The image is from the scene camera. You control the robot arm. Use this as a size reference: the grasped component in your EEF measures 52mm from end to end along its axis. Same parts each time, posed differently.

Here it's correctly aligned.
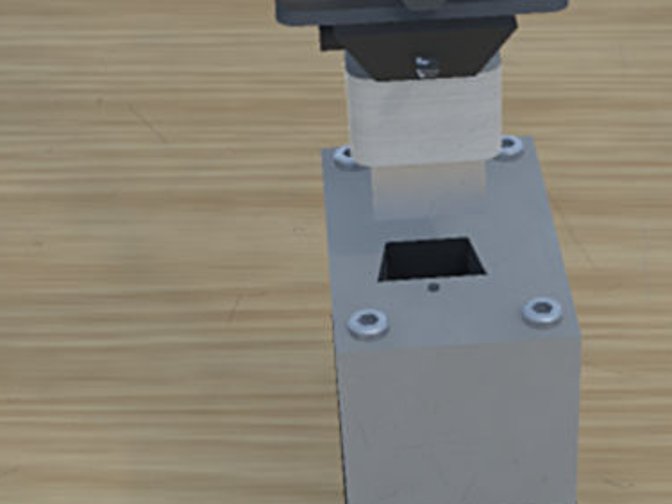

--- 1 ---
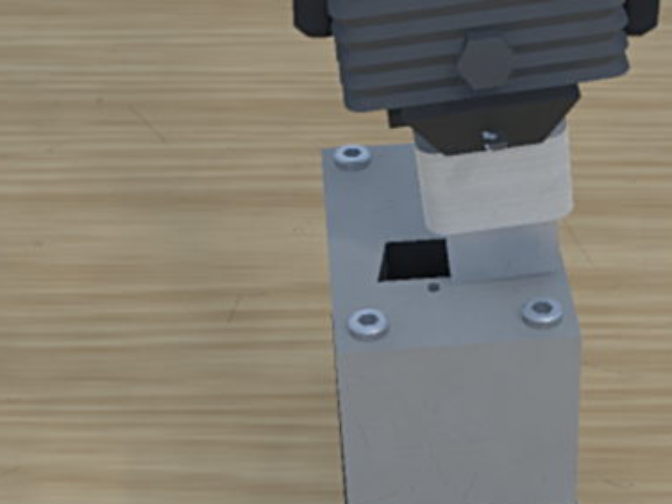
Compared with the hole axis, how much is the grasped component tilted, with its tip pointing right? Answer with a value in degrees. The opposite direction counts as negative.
5

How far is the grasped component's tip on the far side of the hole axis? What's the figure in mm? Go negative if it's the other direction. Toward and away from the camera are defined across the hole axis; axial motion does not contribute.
-1.9

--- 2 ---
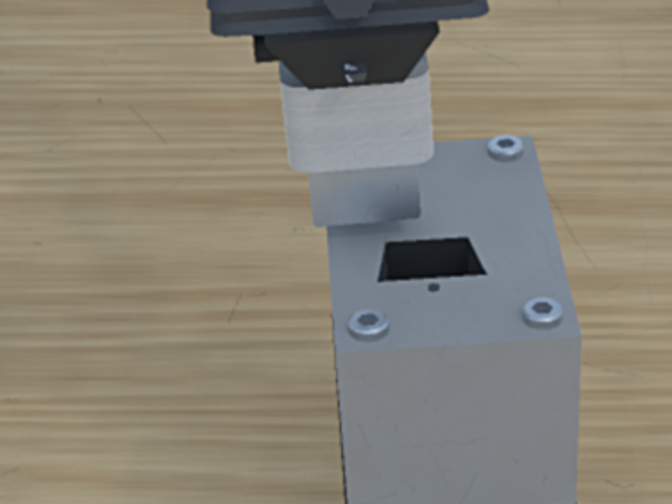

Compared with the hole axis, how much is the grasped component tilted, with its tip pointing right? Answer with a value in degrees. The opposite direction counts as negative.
1

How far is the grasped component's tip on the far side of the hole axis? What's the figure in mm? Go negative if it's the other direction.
10.3

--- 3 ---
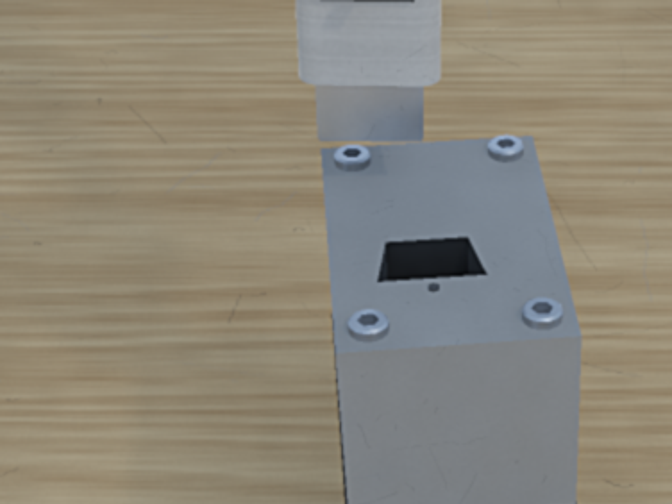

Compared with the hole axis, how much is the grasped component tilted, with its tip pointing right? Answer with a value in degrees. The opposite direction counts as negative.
-2

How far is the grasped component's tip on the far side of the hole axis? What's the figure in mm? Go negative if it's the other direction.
24.7

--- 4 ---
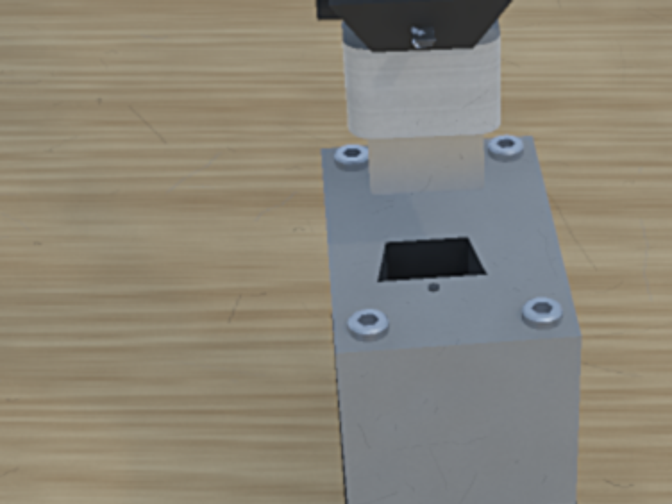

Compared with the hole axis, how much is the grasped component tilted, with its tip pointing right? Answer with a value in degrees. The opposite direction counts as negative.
0

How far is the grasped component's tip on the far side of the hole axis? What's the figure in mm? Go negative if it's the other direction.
0.0

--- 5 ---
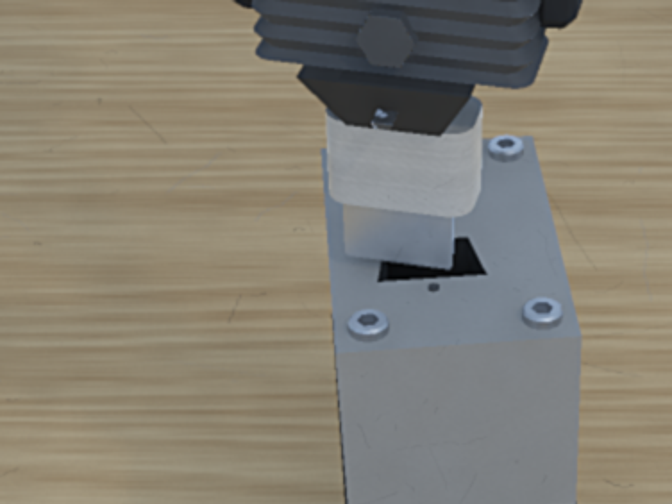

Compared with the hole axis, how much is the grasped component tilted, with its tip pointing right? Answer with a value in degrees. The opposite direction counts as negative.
-1

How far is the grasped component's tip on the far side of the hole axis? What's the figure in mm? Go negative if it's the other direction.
1.2

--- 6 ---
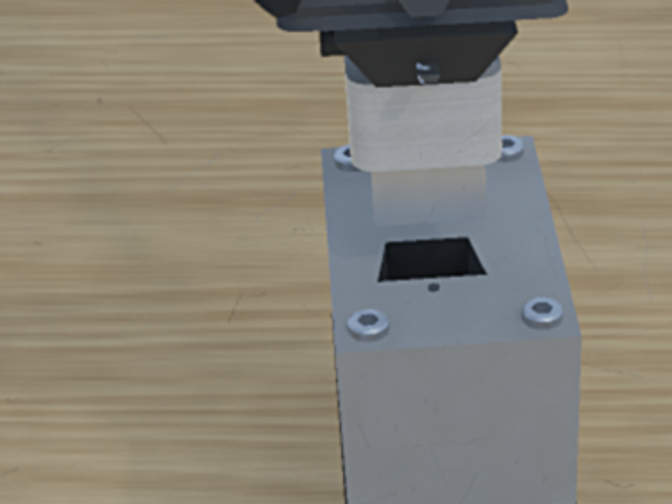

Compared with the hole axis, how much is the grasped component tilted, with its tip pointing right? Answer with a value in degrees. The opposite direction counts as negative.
0

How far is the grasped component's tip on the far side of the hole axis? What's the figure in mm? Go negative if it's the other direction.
-0.1

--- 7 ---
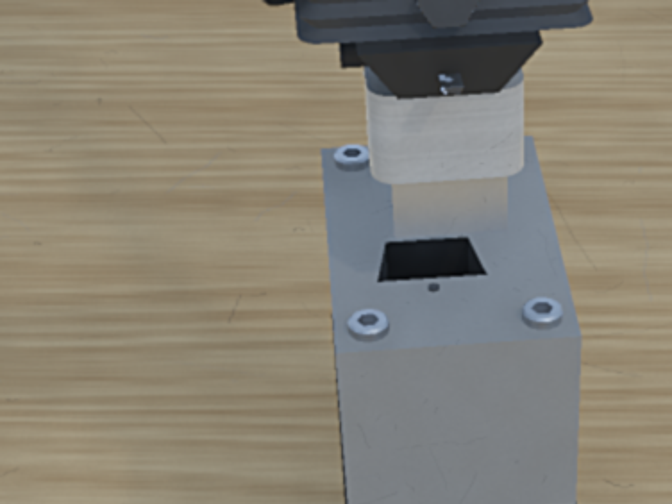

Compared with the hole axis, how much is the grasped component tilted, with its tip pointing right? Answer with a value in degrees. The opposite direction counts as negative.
0

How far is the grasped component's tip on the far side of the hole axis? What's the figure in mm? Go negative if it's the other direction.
-4.6
